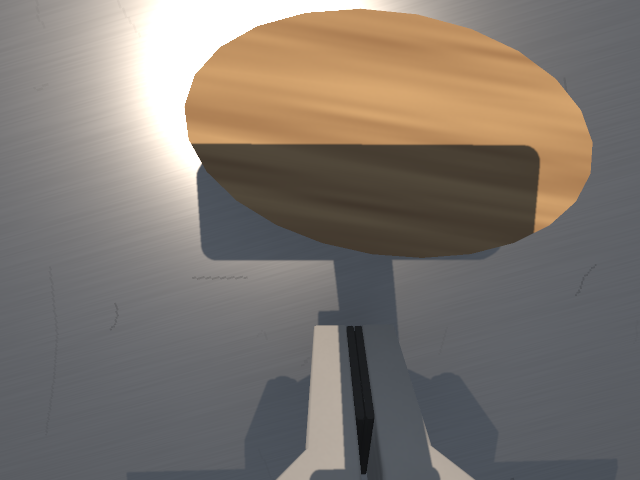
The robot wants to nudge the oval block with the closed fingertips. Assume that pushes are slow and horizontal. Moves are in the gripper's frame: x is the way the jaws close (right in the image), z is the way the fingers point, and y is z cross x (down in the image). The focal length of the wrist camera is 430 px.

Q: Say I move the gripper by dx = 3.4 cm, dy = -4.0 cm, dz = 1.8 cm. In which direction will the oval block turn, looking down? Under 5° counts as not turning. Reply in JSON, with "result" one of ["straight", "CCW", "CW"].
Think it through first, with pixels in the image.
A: The push goes from (351, 356) to (505, 169).
In the image, it goes mostly up.
The center of mass is at (384, 141).
The push's line passes right of the center of mass.
Pushing up, right of the center of mass, turns it counterclockwise.
Answer: {"result": "CCW"}
